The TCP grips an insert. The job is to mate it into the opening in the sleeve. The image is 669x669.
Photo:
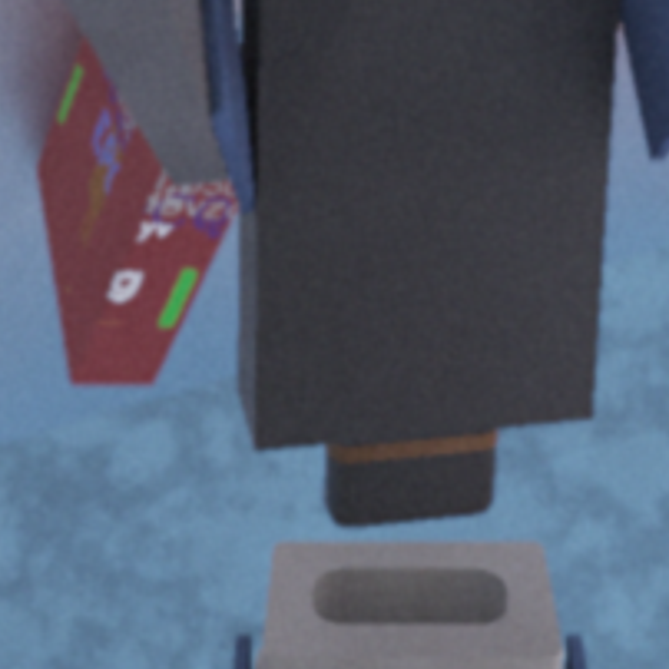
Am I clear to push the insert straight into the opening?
No. Tilt the insert's tail end 3° toward the viewer, pivoting on its tip. Turn it 13° clockwise, as seen from its tail end. Shift the insert 1.8 mm toward the viewer. Then guide it straight in.
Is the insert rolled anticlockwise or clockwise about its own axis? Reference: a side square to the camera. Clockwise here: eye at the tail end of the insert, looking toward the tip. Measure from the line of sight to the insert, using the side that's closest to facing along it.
Anticlockwise
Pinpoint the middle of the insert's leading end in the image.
x=408, y=506
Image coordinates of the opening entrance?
x=410, y=595
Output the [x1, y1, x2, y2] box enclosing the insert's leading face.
[323, 482, 495, 531]
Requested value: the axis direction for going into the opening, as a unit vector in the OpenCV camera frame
[0.00, 0.97, 0.24]
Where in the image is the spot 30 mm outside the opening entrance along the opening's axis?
x=413, y=208
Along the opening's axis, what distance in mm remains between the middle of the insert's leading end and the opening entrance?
6.1 mm
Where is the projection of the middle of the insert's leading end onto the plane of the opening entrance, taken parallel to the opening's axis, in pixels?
x=408, y=578
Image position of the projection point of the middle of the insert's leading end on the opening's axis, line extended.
x=410, y=521
